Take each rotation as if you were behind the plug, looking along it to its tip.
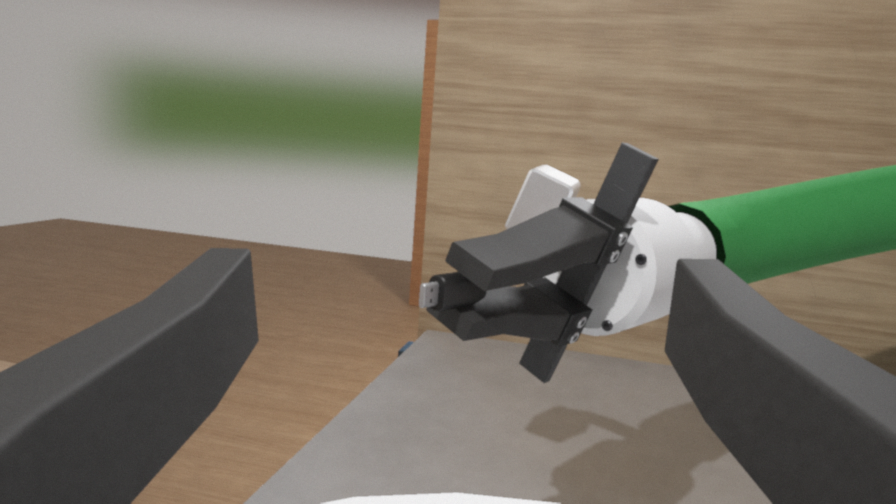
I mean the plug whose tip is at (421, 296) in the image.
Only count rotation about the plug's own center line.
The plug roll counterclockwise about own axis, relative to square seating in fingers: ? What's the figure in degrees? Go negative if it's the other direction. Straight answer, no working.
-20
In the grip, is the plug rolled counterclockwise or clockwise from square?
clockwise
